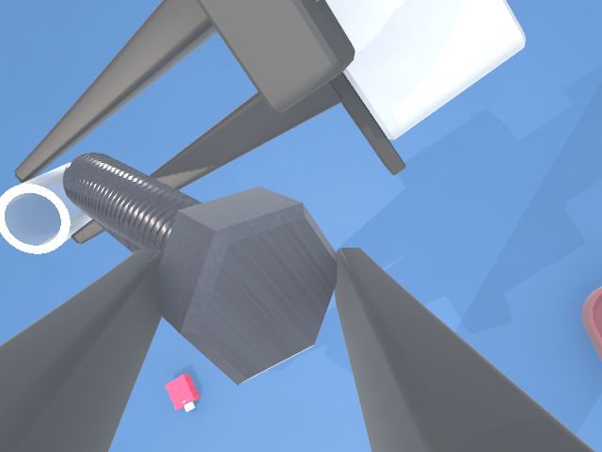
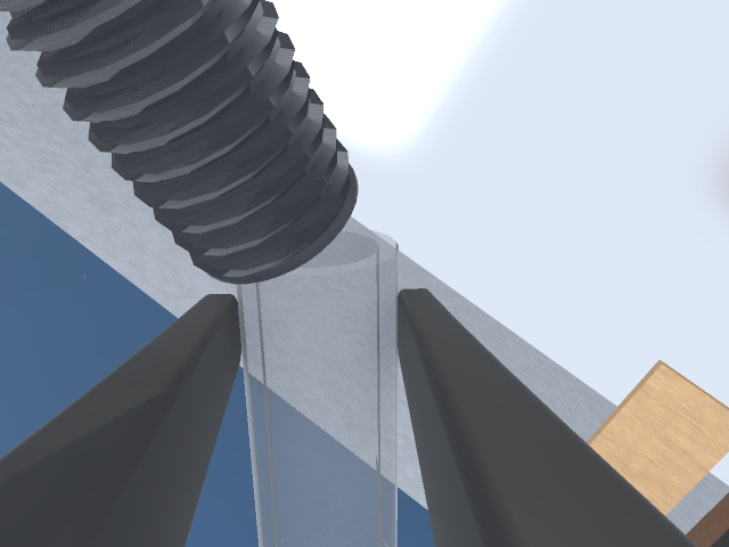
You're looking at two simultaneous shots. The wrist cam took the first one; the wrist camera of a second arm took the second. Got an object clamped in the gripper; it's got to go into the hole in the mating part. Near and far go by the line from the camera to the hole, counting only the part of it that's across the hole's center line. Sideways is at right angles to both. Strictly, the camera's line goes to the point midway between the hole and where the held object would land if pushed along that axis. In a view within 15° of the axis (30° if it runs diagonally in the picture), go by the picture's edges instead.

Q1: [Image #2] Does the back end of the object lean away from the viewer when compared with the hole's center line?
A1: no

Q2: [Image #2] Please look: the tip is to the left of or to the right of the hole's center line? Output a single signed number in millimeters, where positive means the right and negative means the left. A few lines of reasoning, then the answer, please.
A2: Tip at x=277, y=216, hole at x=316, y=247
Gap along the axis ≈ 13.7 mm
Pushed straight in, it lands at x=284, y=332
Its miss has a component of 35.3 px to the left
Scale that way ≈ 7.22 px/mm
Offset = 35.3 / 7.22 = 4.9 mm
Final answer: -4.9

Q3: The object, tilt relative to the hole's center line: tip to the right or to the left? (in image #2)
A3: right

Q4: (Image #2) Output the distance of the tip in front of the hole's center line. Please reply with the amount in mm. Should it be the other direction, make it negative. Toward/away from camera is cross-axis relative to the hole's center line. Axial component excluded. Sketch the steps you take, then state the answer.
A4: Image #2: tip at x=277, y=216, hole at x=316, y=247
Image #1: tip at x=92, y=180, hole at x=32, y=219
Let g be the gap along the axis, d the offset away from image #2's camera, and s the offset to the right in image #2
s ≈ -4.9 mm
In image #2 it looks 3.4 mm out along the axis: 0.96 g + 0.3 d + 0.01 s = 3.4
In image #1 it looks -22.3 mm out along the axis: 0.47 g + 0.87 d + 0.15 s = -22.3
Solving: g = 13.6 mm, d = -32.2 mm
Final answer: 32.2
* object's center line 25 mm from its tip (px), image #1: x=117, y=196
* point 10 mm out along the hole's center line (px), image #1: x=20, y=227
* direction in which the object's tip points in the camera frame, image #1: [-0.60, -0.26, 0.75]
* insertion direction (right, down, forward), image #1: [-0.05, -0.28, 0.96]
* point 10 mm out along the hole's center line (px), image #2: x=314, y=186
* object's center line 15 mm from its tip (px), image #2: x=202, y=103
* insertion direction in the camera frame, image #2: [0.01, 0.94, 0.34]
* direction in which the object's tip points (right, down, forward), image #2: [0.36, 0.62, 0.69]
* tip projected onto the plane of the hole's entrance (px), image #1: x=104, y=173

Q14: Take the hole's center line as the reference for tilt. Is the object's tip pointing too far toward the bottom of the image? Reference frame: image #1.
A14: No

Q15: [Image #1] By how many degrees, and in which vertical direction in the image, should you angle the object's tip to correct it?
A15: 18° down

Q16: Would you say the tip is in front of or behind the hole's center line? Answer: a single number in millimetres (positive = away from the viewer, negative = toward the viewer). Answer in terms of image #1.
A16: -32.7

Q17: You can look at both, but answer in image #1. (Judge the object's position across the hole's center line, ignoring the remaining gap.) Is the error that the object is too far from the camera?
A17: No
